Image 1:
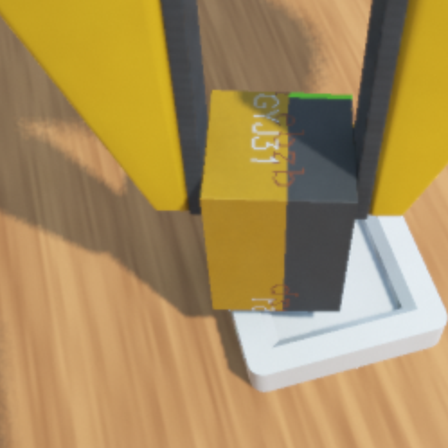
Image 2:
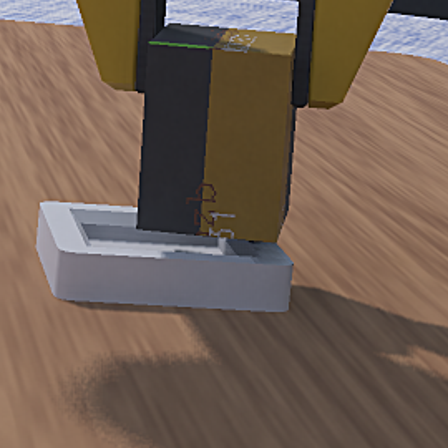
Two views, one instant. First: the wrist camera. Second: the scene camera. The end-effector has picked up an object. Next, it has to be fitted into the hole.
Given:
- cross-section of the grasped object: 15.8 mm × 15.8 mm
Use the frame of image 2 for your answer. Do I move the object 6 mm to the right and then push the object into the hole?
No. That move goes the wrong way. Tilt the object's rear end 2° to the right and 3° further from the camera, pivoting on its lower end. Twist it 17° anticlockwise, as seen from its rear end. Move the object 6 mm to the left. Then push it straight in.
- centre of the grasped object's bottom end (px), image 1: (277, 259)
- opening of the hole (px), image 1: (322, 265)
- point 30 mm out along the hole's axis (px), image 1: (333, 101)
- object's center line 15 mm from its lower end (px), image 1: (279, 182)
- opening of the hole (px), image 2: (161, 232)
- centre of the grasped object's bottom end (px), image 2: (214, 219)
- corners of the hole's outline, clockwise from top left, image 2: (81, 211), (220, 220), (246, 253), (98, 244)
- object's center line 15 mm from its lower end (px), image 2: (223, 92)
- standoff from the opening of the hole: 2 mm
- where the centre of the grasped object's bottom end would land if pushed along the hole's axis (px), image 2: (212, 237)
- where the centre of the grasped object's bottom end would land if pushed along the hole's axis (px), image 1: (278, 268)
